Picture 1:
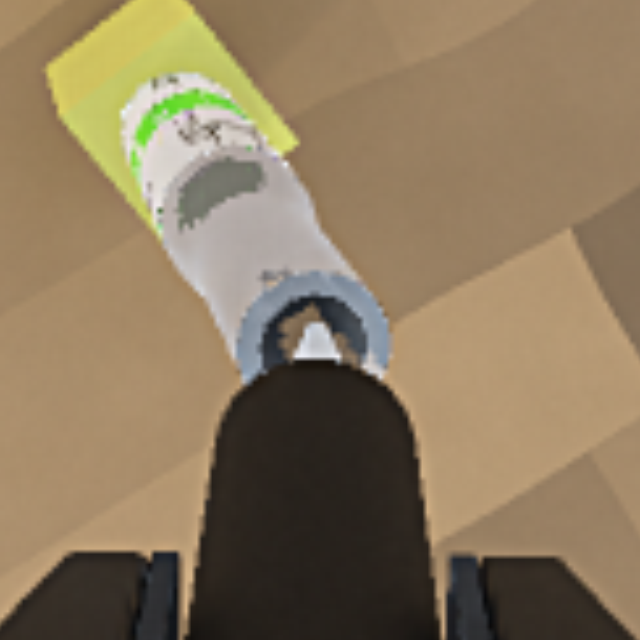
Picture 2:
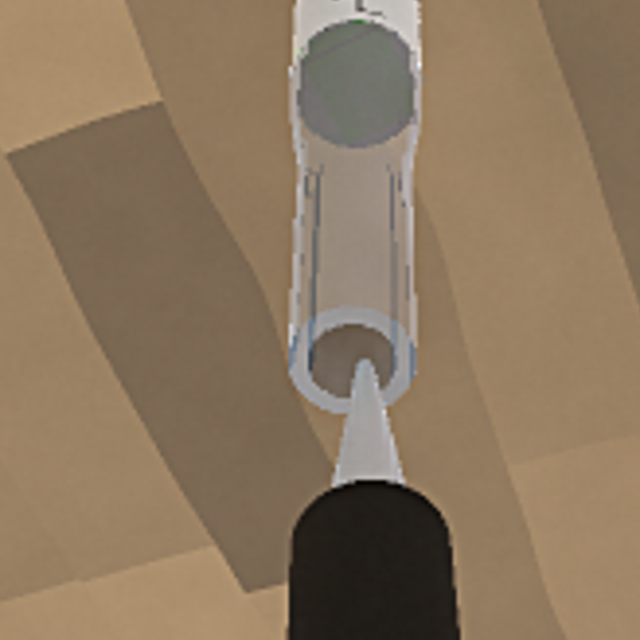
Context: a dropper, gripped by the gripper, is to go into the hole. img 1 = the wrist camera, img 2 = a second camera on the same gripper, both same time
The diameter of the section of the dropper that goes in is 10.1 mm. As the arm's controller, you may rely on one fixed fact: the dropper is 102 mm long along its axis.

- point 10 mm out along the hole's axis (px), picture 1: [330, 373]
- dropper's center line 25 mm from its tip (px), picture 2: [368, 475]
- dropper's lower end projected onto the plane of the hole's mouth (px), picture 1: [316, 331]
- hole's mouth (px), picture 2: [351, 362]
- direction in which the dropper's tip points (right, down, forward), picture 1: [-0.01, -0.17, 0.98]
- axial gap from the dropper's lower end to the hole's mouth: 0 mm
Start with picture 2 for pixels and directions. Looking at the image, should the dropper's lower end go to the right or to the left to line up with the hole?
left
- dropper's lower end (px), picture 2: [364, 367]
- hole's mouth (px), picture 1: [314, 347]
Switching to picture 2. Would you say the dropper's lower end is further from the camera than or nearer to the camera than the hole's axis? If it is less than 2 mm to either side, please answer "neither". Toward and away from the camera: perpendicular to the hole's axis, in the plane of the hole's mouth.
neither
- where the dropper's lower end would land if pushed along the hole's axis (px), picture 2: [364, 366]
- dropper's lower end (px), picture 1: [316, 331]
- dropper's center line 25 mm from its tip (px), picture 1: [316, 403]
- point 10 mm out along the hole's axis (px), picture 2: [351, 414]
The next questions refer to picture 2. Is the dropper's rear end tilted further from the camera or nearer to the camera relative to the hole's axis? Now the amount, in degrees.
nearer, 9 deg
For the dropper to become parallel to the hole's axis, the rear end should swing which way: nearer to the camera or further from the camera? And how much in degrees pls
further, 9 deg
